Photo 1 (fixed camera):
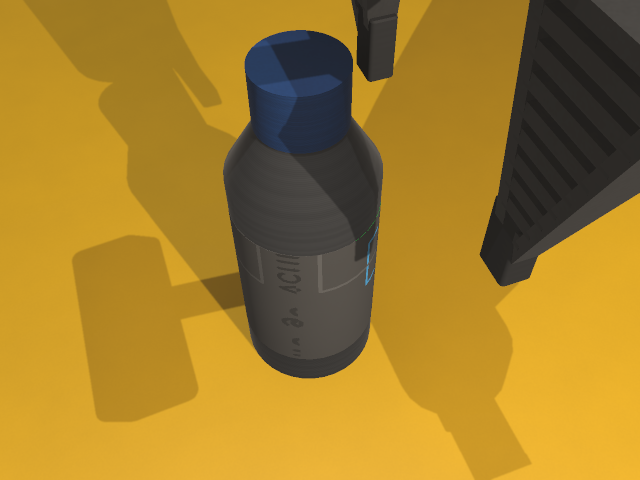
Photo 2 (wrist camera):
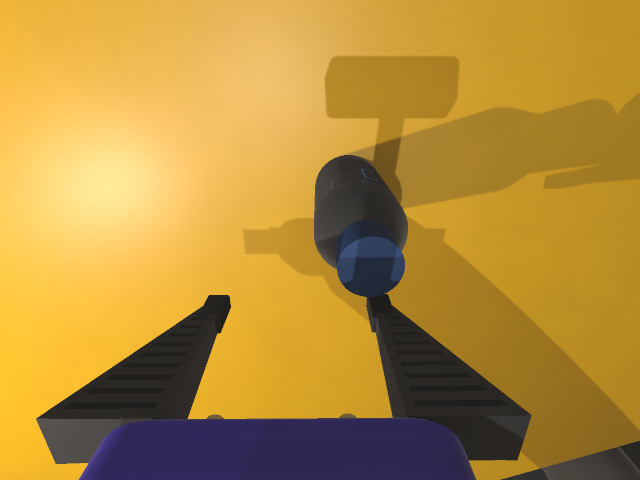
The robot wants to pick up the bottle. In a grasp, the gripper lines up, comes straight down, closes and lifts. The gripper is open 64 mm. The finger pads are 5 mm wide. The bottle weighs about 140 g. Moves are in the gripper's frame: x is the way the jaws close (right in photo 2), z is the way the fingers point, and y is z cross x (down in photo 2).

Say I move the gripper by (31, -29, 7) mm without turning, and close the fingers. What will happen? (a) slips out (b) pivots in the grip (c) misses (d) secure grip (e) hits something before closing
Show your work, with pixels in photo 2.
Open fingertips: (295, 239) and (435, 238)
Their height above the table: 107 mm
Way in: clear.
The fingers overlap it by 20 mm from their tips.
Width at the pads: 27 mm
Once gripped, the pads press on it about 10° from head-on.
Weight: about 140 g
Center of mass: (354, 211), 4 mm horizontally from the middle of where it's gripped
The pads can hold that.
Answer: d

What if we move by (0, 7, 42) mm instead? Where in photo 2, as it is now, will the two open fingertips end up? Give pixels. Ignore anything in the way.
(247, 271) and (356, 271)

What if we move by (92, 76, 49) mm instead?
(393, 356) and (487, 355)

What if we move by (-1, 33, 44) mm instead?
(250, 307) and (352, 306)

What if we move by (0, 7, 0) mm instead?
(232, 314) and (365, 313)
